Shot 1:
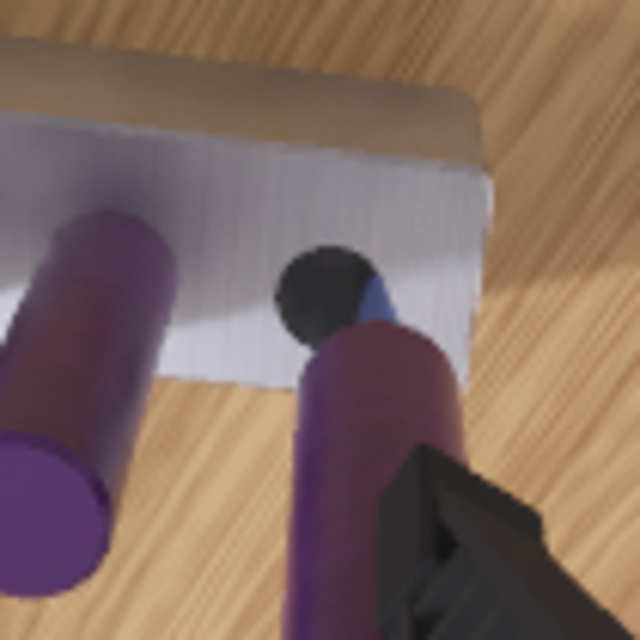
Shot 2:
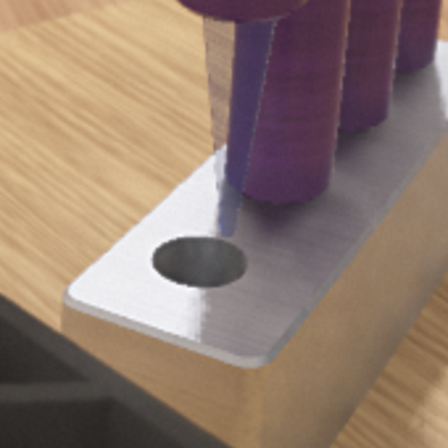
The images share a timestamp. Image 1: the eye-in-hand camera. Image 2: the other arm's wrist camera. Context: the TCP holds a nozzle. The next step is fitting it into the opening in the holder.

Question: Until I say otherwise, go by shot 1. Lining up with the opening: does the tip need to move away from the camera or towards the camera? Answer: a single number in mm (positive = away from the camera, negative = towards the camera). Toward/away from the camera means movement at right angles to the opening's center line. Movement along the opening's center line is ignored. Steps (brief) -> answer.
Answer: Shot 1: tip at (376, 283), opening at (330, 300)
Shot 2: tip at (226, 233), opening at (199, 261)
Let g be the gap along the axis, d the offset away from shot 1's camera, and s the offset to the right in shot 1
s ≈ 5.8 mm
In shot 1 it looks -2.5 mm out along the axis: 0.33 g + 0.94 d - 0.03 s = -2.5
In shot 2 it looks 4.2 mm out along the axis: 0.85 g + 0.18 d - 0.5 s = 4.2
Solving: g = 9.6 mm, d = -5.8 mm
Answer: +5.8
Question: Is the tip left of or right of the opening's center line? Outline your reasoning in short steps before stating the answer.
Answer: Tip at (376, 283), opening at (330, 300)
Gap along the axis ≈ 9.6 mm
Pushed straight in, it lands at (375, 258)
Its miss has a component of 43.9 px right
Scale that way ≈ 7.55 px/mm
Offset = 43.9 / 7.55 = 5.8 mm
Answer: Right
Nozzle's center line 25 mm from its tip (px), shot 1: (377, 358)
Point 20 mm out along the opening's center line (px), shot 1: (327, 355)
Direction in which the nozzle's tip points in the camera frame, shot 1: [-0.01, -0.52, 0.86]
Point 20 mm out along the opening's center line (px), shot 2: (209, 143)
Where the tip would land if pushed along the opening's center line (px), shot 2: (221, 289)
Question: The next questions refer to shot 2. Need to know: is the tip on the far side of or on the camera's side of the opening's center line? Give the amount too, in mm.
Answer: 7.4 mm to the camera's side
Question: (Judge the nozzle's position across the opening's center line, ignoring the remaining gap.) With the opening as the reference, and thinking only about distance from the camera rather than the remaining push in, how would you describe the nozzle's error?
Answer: Closer to the camera than the target
